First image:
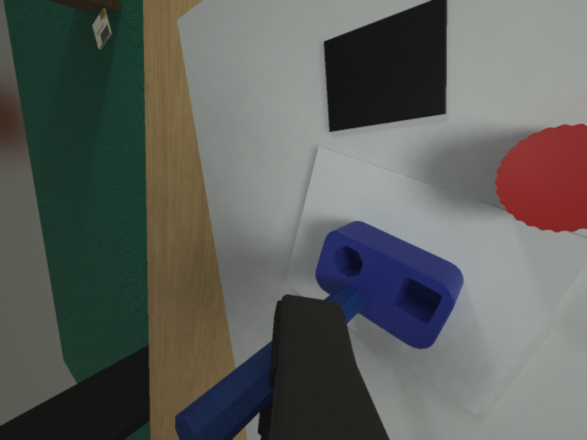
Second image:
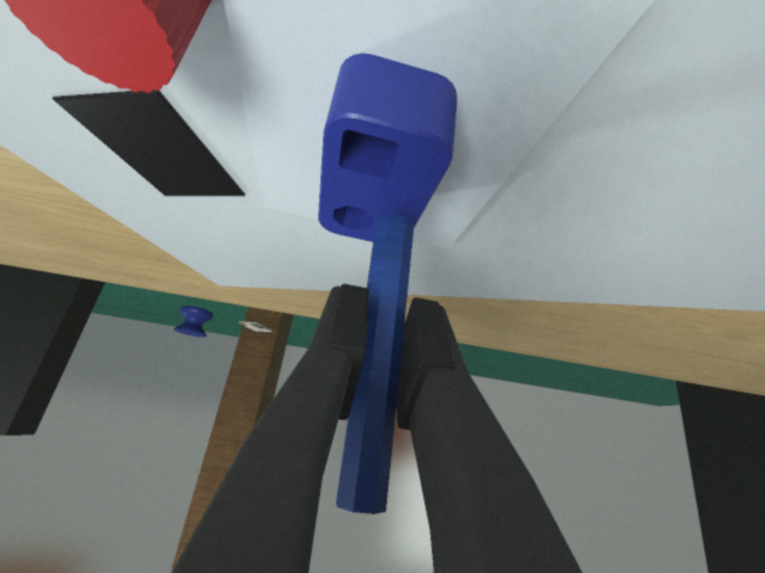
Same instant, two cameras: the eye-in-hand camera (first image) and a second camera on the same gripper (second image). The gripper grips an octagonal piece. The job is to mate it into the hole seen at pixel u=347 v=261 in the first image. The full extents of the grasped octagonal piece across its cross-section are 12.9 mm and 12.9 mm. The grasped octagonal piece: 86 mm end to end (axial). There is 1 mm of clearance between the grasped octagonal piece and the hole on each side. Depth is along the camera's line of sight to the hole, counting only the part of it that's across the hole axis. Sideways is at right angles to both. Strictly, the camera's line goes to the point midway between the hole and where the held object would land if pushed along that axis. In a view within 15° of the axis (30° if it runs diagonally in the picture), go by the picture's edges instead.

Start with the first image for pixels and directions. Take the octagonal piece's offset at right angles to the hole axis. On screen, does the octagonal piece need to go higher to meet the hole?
Yes
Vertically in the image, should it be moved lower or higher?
Higher
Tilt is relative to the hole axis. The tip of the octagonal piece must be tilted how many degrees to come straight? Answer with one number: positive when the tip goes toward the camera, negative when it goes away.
-2°
